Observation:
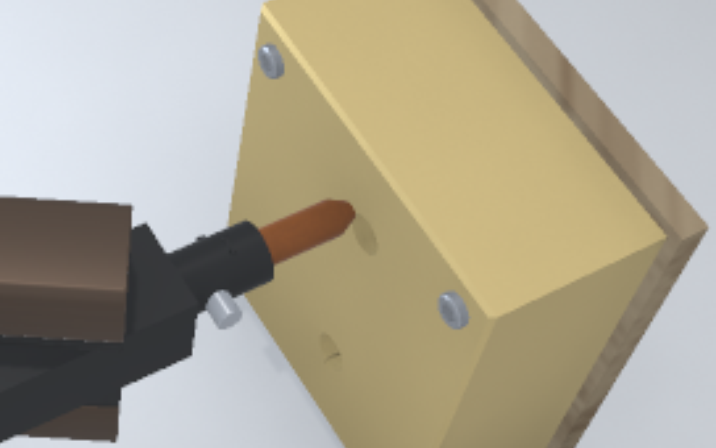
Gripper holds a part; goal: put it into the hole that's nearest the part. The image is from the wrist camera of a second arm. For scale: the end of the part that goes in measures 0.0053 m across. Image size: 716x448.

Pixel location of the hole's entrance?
x=364, y=234

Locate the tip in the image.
x=350, y=210

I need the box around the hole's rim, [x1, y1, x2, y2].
[352, 213, 377, 255]

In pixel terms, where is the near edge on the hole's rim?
x=373, y=231

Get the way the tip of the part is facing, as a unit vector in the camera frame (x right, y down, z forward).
[0.88, -0.39, 0.26]

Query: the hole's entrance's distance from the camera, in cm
21.9 cm

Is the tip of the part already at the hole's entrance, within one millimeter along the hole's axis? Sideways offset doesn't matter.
Yes

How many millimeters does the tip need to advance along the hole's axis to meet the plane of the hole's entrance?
0.6 mm

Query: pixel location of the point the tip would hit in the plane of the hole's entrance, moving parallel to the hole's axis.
x=353, y=208

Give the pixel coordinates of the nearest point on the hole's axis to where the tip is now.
x=361, y=236

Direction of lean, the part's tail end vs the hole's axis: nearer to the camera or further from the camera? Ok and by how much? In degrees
0°

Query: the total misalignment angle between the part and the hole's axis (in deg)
0
